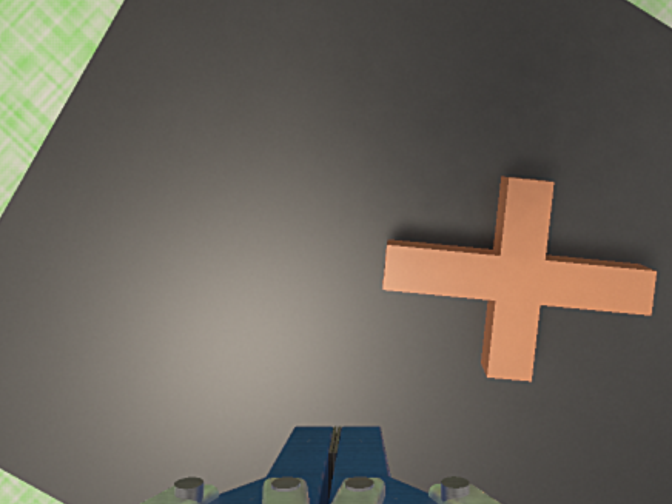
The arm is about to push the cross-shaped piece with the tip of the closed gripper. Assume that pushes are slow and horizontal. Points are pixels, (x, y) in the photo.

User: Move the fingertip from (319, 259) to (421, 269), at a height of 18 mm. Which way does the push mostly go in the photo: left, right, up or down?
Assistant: right

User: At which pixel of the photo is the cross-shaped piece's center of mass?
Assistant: (515, 276)

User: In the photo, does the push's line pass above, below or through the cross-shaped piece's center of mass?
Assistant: Through it

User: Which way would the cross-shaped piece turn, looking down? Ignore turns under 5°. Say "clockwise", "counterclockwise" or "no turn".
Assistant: no turn
